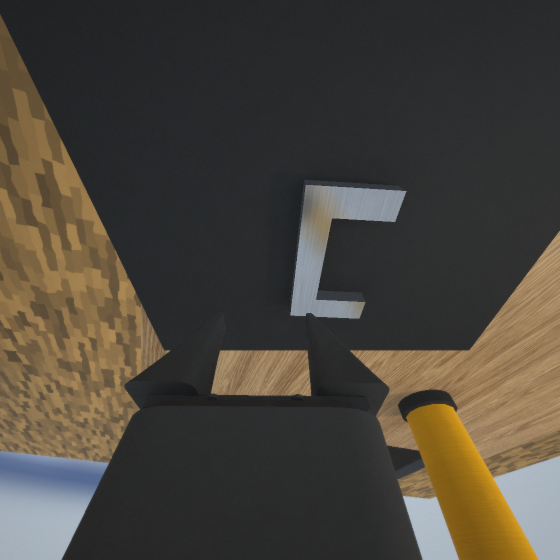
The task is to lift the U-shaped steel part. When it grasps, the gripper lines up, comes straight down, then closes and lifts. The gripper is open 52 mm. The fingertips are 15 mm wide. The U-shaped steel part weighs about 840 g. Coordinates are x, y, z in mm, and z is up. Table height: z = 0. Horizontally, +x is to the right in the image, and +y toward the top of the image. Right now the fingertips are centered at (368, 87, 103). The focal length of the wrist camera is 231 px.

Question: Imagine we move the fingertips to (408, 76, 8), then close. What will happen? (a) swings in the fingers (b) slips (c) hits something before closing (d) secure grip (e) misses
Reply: d

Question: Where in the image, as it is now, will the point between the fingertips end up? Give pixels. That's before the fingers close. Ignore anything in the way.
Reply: (310, 258)

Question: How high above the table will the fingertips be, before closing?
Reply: 8 mm

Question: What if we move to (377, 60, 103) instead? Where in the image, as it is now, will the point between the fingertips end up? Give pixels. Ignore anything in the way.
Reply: (278, 346)

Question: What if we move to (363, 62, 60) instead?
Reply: (263, 304)

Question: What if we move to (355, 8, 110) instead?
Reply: (252, 393)

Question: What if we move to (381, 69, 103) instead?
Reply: (284, 339)

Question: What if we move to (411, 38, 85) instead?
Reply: (320, 345)

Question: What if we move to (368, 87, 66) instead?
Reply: (267, 285)

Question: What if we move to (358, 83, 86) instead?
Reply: (251, 306)
